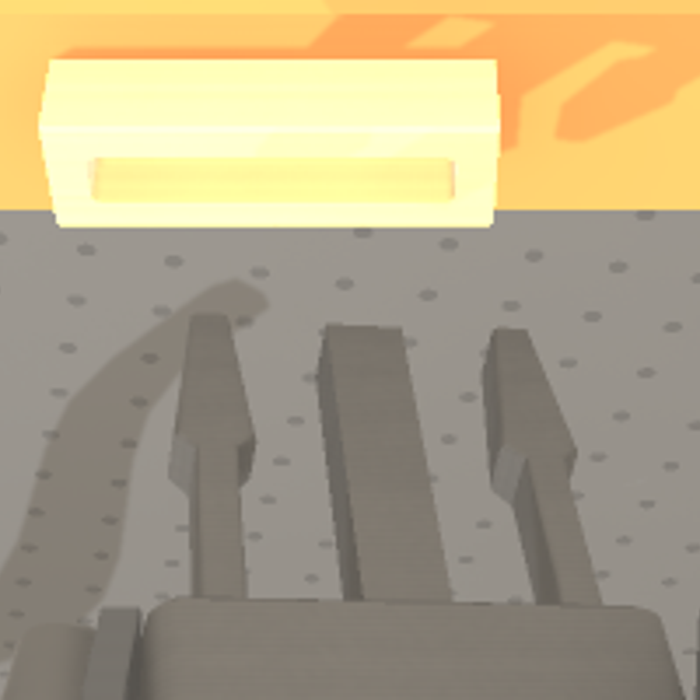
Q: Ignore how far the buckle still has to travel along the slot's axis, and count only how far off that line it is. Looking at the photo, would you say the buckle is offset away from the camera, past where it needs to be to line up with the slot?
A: Yes
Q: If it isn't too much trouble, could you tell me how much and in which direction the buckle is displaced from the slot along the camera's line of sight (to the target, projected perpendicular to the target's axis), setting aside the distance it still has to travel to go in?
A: 3.0 mm away from the camera
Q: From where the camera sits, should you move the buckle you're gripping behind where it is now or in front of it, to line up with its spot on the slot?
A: In front
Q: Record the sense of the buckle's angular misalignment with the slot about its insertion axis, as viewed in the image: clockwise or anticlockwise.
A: clockwise
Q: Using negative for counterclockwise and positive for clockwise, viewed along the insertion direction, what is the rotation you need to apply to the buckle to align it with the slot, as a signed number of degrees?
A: -11°
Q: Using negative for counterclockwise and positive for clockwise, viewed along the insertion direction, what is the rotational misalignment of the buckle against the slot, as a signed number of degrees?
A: +11°
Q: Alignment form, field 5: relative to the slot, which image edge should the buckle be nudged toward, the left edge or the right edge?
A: Left edge
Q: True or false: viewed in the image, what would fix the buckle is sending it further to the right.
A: False
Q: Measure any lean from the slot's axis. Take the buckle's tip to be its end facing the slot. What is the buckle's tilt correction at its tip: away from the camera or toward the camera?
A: The tip needs 14° toward the camera.
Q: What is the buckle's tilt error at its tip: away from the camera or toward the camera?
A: The tip is off by 14° away from the camera.
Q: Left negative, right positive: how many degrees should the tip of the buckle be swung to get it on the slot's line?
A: 6°
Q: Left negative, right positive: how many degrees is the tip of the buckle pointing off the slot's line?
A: -6°
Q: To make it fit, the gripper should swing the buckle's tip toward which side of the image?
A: Right
